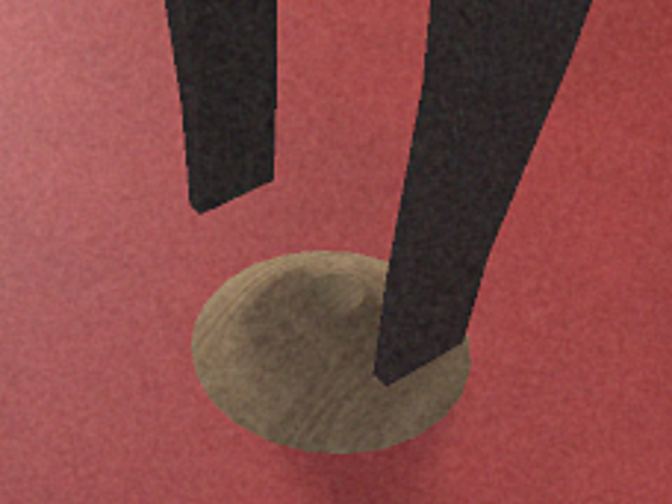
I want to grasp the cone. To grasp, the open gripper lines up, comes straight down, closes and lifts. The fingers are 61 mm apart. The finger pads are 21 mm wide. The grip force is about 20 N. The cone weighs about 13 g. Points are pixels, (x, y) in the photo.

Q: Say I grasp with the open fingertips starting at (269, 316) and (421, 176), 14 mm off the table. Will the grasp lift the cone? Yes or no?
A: No
